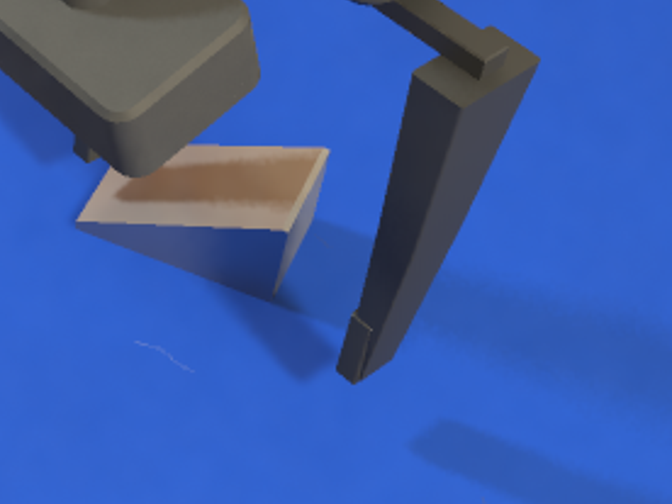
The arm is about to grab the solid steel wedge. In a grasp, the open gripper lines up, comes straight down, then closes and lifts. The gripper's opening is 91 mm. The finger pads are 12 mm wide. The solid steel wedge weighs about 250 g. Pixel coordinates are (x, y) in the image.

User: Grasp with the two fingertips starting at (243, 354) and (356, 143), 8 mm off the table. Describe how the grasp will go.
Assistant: It's held firmly, and lifts cleanly.
